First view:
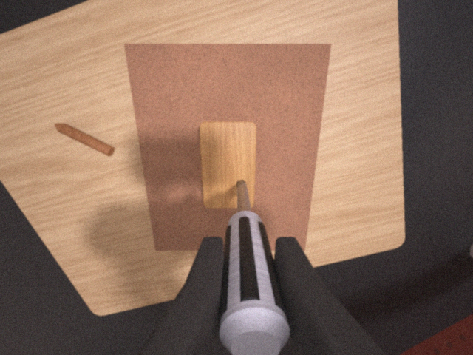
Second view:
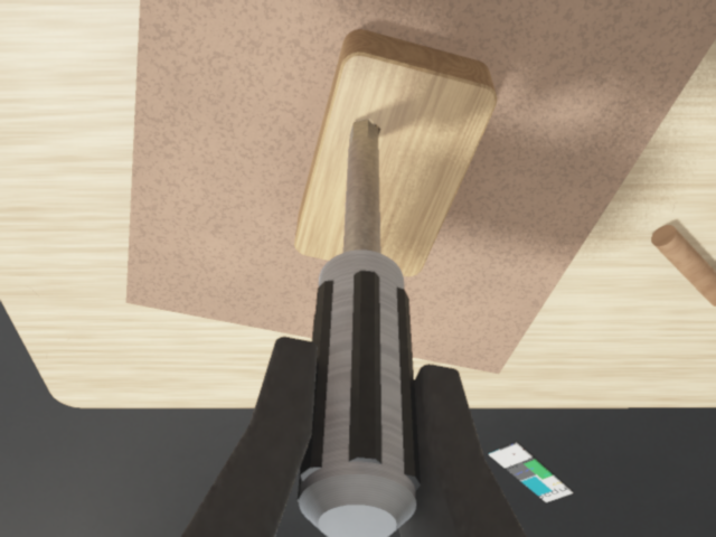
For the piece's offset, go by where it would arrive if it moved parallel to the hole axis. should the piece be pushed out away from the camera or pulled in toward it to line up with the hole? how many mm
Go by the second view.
pushed out away from the camera, 1.0 mm
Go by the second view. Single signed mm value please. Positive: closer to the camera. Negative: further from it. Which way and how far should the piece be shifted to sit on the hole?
-1.0
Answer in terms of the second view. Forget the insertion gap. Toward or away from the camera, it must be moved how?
Away from the camera
